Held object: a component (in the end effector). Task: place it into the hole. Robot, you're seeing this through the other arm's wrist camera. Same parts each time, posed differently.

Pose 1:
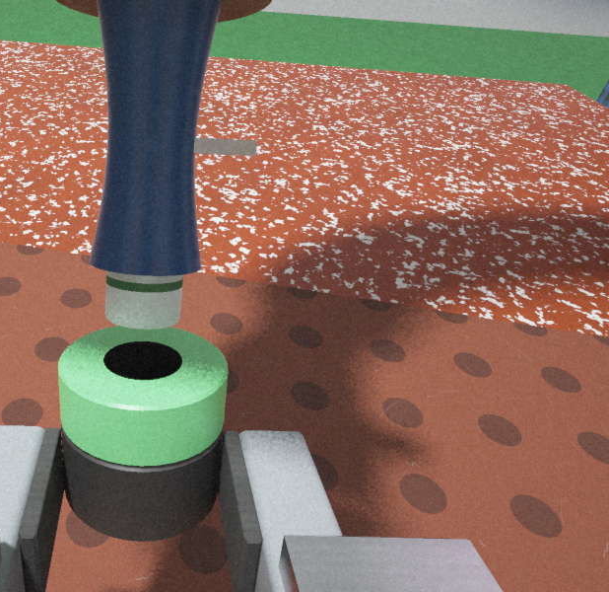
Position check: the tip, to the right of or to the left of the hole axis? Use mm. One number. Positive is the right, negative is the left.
-0.2

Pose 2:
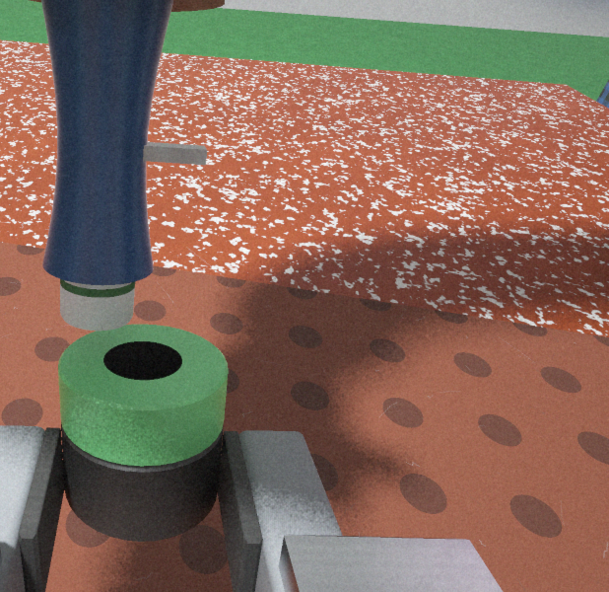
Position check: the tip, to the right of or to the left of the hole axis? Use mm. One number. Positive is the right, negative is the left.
-7.0

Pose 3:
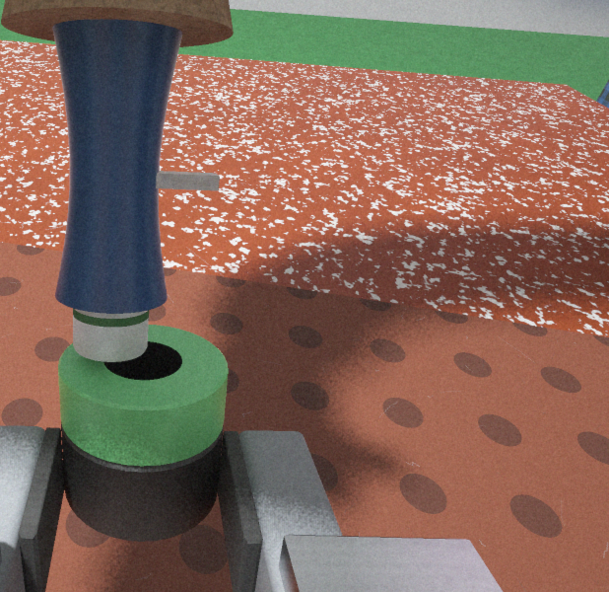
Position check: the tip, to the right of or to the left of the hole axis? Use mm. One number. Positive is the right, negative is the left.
-5.0

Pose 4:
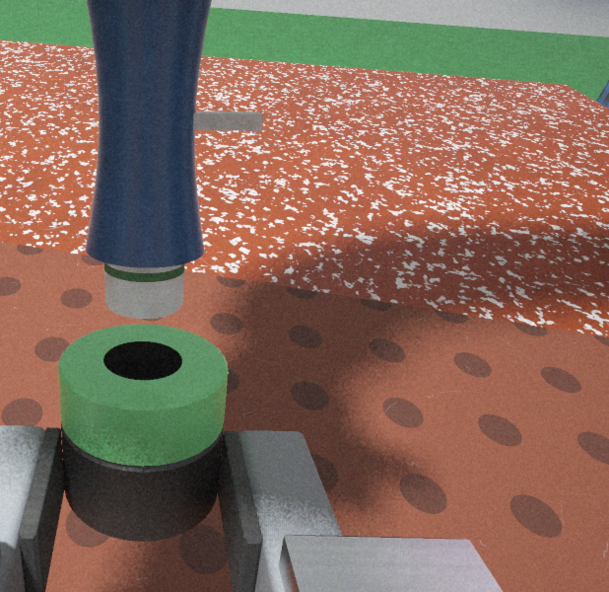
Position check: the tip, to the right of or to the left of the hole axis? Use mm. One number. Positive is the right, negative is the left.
0.0

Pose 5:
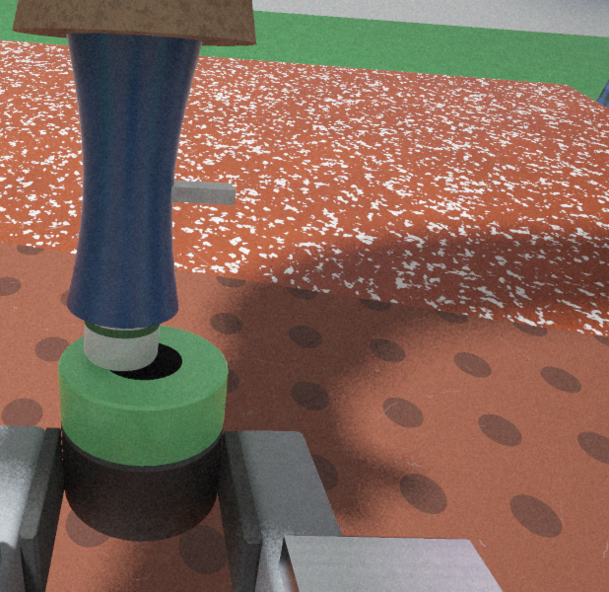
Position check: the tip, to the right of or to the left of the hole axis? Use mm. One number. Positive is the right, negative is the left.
-3.4

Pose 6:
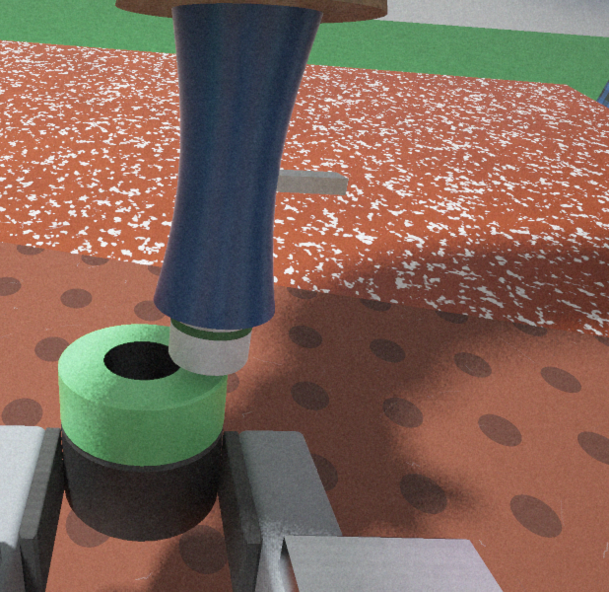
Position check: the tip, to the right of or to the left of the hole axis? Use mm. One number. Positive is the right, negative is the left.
9.4

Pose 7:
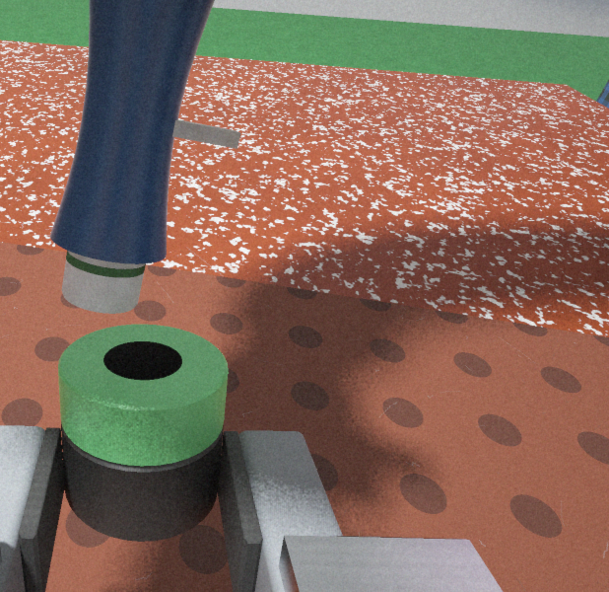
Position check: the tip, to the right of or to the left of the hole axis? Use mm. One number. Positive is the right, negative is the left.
-6.4
